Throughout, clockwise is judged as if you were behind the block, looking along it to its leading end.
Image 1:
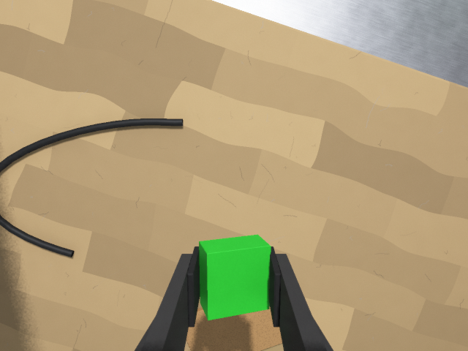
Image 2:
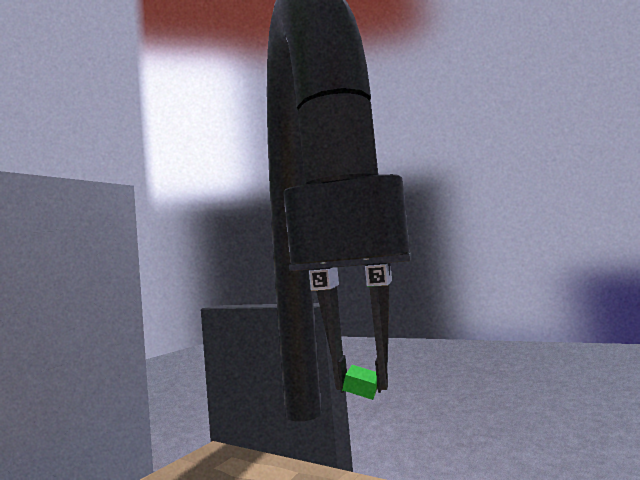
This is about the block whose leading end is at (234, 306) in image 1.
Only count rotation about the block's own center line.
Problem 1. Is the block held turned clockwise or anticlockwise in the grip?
anticlockwise
